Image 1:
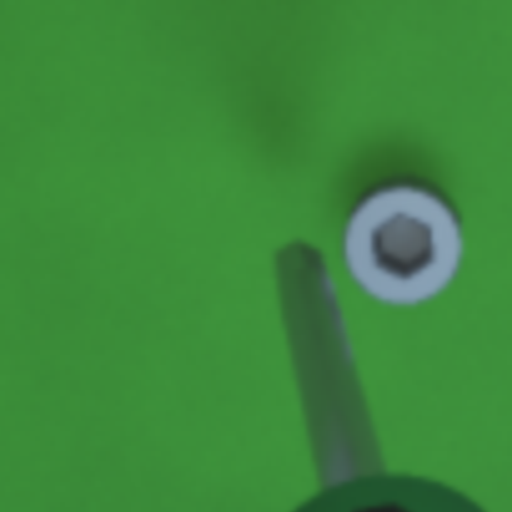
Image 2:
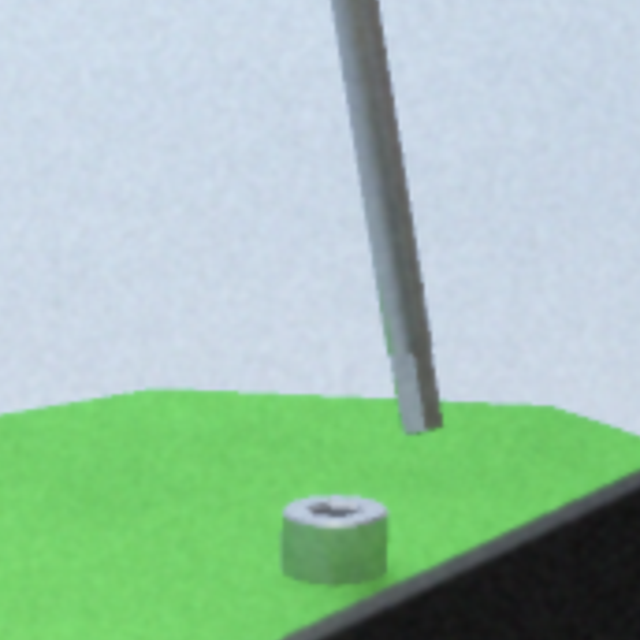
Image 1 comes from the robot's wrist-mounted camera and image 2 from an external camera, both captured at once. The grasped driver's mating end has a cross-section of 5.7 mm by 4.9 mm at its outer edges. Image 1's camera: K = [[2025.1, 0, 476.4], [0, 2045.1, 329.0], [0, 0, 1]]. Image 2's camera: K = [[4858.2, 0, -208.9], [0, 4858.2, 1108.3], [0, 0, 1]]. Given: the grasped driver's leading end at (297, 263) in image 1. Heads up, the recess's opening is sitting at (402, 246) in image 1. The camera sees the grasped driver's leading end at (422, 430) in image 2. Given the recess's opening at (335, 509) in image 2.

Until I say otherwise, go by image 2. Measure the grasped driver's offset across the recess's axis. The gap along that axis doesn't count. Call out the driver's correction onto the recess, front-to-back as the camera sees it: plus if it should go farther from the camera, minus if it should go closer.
-1.4 mm
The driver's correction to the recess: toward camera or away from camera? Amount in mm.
Toward camera, 1.4 mm.
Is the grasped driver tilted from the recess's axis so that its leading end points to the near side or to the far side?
near side
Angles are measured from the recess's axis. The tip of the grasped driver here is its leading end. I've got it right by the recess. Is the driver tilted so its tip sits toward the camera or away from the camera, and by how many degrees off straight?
Tip toward the camera, 5°
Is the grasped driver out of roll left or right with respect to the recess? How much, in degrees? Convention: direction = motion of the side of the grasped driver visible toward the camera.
4° left
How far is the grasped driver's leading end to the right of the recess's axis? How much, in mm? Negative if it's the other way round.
10.5
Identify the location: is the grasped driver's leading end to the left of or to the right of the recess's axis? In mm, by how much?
10.5 mm right
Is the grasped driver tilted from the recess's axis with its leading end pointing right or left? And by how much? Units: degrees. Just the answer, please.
10° right
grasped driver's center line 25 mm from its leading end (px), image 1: (319, 347)
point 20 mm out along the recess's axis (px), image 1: (395, 287)
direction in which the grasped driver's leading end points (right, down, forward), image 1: [-0.16, -0.34, 0.93]
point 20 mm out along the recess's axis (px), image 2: (337, 350)
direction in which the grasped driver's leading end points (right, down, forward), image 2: [0.19, 0.94, 0.28]
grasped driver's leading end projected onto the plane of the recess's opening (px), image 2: (421, 506)
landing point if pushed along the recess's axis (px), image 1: (305, 245)
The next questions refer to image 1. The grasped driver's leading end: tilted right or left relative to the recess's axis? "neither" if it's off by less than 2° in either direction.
left
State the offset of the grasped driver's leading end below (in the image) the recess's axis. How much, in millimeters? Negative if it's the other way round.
-0.2
